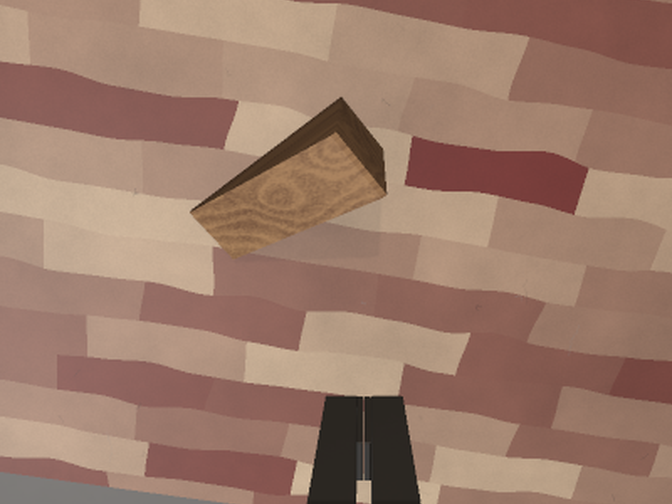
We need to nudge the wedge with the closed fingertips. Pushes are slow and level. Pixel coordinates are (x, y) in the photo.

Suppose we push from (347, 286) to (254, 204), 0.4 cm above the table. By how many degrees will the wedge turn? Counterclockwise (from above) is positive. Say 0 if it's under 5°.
-29
